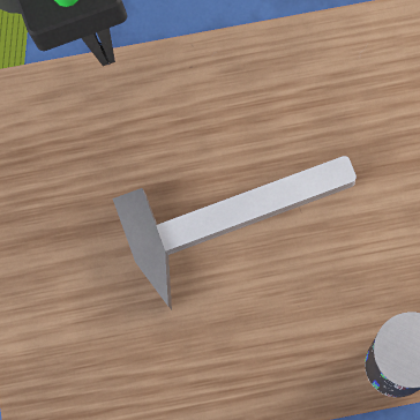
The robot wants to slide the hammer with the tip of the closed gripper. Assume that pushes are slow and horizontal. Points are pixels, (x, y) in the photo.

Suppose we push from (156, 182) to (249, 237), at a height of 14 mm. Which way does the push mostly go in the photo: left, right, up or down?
right

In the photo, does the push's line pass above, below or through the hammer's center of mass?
Above it

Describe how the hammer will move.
It slides, and turns clockwise by about 25° (seen from above).
